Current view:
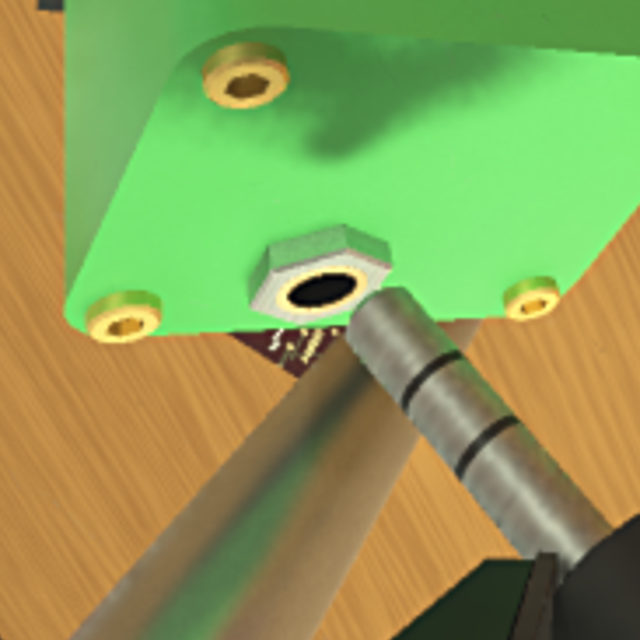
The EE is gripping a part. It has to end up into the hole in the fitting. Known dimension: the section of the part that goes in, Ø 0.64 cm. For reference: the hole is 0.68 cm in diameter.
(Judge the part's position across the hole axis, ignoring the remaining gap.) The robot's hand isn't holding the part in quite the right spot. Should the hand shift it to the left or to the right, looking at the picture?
It should shift it to the left.
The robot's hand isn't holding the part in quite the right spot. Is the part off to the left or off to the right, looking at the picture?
It's off to the right.
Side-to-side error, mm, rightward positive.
4 mm
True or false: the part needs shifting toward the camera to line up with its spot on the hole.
False
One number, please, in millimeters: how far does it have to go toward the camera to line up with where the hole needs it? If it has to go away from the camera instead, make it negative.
-17 mm
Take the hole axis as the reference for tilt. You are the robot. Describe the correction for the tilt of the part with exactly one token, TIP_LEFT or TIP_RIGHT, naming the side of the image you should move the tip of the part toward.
TIP_RIGHT
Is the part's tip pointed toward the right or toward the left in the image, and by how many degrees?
Toward the left, 25°
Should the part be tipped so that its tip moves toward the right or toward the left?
Its tip should move toward the right.
